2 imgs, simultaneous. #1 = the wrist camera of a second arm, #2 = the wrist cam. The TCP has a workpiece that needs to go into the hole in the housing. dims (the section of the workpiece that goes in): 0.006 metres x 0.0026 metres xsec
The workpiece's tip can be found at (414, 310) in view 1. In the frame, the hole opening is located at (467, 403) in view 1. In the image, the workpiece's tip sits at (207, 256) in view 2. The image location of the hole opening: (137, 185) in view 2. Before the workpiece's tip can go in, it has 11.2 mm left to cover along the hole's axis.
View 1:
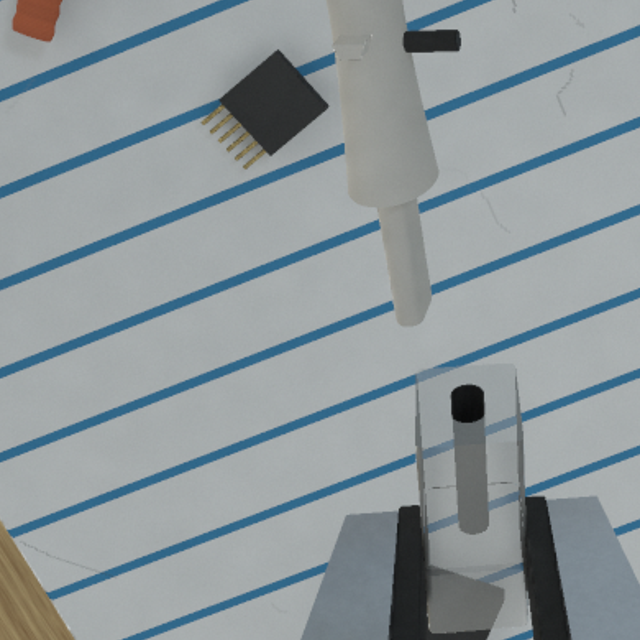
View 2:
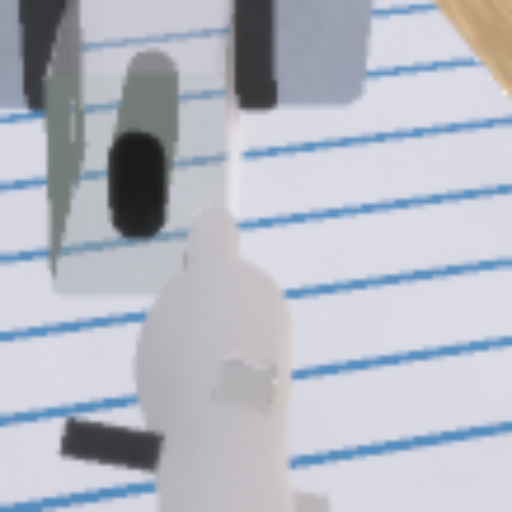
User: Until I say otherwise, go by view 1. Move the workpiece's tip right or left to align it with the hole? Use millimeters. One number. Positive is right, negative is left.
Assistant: 4.6
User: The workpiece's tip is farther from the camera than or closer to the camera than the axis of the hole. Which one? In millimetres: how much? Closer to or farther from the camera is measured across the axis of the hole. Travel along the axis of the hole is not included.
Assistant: closer, 0.3 mm
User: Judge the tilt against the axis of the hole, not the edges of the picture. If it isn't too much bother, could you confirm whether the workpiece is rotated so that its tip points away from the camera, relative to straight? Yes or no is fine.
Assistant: Yes
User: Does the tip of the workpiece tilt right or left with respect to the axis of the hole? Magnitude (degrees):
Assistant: right, 4°
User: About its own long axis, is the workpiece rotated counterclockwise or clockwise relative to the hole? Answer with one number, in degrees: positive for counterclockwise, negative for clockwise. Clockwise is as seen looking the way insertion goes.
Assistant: -13
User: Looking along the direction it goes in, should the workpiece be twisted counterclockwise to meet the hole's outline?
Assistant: Yes.
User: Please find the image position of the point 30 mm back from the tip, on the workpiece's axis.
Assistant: (365, 5)
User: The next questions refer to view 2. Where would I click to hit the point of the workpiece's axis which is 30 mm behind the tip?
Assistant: (224, 494)
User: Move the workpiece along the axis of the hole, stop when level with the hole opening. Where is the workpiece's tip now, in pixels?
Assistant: (217, 179)
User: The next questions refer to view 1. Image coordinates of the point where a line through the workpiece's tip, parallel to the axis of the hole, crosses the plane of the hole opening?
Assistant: (421, 408)
